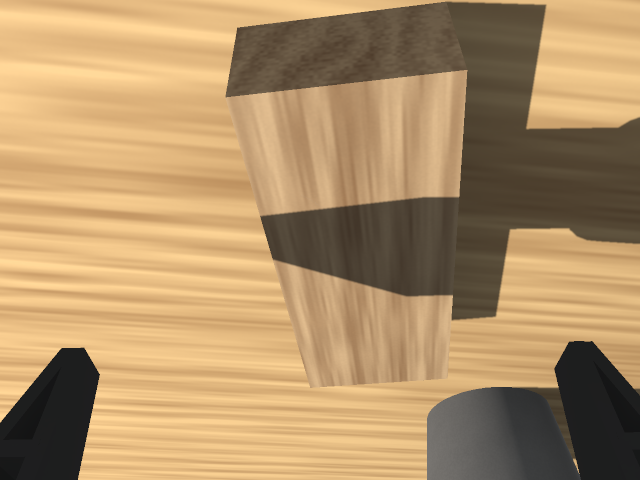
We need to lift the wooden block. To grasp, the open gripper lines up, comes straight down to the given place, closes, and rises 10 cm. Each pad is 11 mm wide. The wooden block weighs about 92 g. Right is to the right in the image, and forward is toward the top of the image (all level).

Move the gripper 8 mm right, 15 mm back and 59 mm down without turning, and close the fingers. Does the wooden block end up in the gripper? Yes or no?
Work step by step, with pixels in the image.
Open fingertips: [186, 209] and [516, 204]
Their height above the table: 5 mm
Way in: clear.
The fingers overlap it by 22 mm from their tips.
Width at the pads: 48 mm
Once gripped, the pads press on it about 5° from head-on.
Weight: about 92 g
Center of mass: [363, 237], 5 mm horizontally from the middle of where it's gripped
The pads can hold that.
Answer: Yes

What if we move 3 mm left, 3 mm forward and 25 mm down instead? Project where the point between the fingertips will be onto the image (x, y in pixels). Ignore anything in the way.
[312, 254]
